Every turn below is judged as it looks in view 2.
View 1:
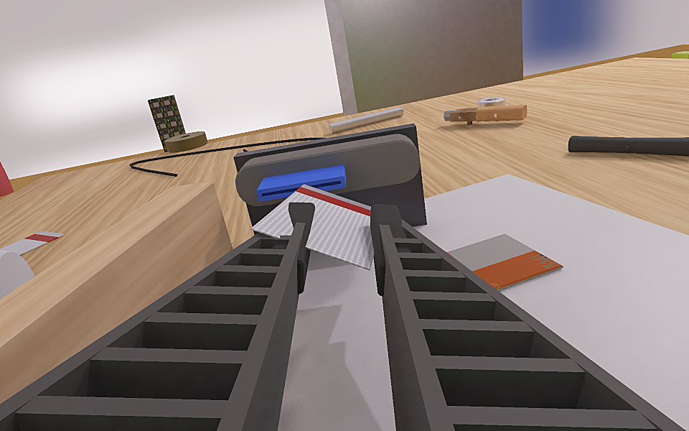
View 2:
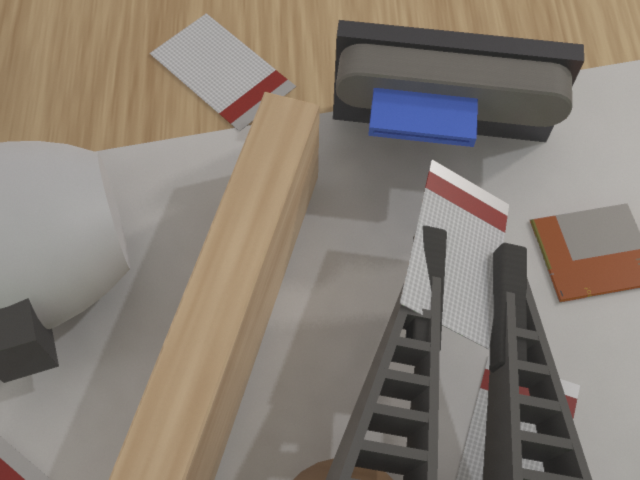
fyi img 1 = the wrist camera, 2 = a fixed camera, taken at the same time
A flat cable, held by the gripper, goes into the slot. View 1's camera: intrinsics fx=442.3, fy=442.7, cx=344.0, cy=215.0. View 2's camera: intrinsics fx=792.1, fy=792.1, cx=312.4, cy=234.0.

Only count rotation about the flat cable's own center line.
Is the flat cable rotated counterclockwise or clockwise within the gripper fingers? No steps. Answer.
clockwise
